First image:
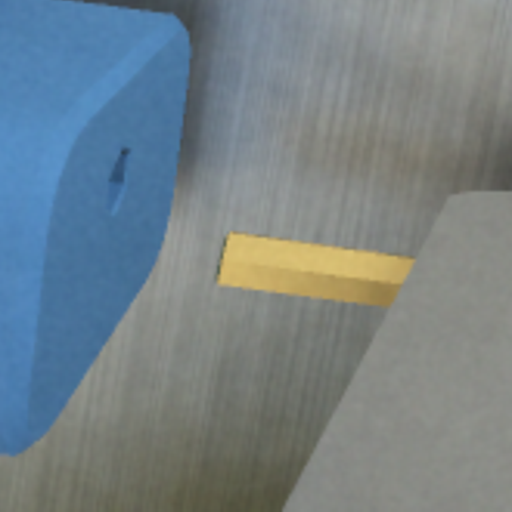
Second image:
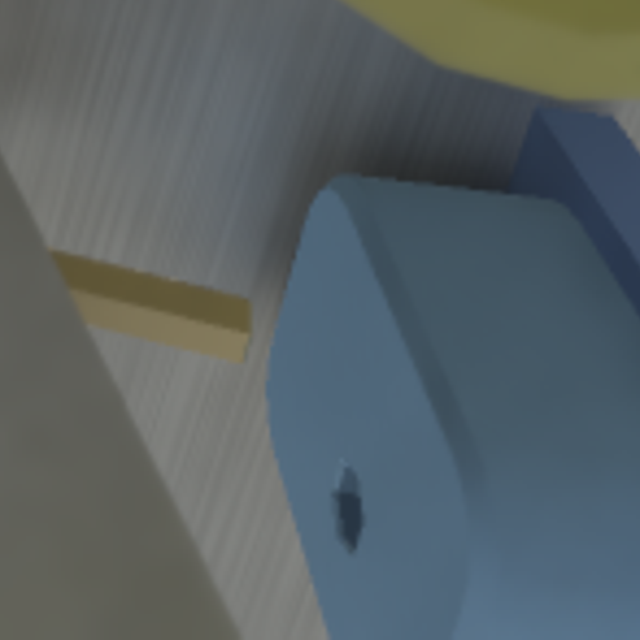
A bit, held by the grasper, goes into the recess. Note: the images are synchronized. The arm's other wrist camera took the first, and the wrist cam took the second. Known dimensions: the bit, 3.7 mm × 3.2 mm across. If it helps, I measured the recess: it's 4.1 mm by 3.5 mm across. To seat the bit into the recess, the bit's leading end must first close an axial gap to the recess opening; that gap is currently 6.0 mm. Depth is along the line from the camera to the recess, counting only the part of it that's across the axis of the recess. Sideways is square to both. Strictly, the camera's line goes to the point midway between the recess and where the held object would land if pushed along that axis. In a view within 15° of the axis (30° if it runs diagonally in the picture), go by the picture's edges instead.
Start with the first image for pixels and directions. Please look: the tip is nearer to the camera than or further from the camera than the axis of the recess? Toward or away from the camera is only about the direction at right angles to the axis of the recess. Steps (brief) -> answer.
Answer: The first image: tip at (220, 256), recess at (119, 181)
The second image: tip at (244, 330), recess at (346, 506)
Let g be the gap along the axis, d the offset away from the first image's camera, and s the offset downward in the first image
s ≈ 3.7 mm
In the first image it looks 7.6 mm out along the axis: 0.97 g + 0.26 d - 0.01 s = 7.6
In the second image it looks -7.8 mm across the axis (down is positive): -0.97 d - 0.25 s = -7.8
Solving: g = 6.0 mm, d = 7.1 mm
So: Further
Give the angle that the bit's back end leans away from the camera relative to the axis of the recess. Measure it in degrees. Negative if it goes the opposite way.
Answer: 7
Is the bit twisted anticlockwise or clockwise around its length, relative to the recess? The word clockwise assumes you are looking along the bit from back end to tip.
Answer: Anticlockwise
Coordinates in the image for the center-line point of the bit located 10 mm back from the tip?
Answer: (367, 277)
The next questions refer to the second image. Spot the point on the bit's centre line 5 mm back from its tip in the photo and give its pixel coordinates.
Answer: (156, 307)
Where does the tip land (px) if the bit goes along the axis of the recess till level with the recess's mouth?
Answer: (350, 342)
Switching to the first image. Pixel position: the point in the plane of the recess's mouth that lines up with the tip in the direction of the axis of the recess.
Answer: (132, 245)
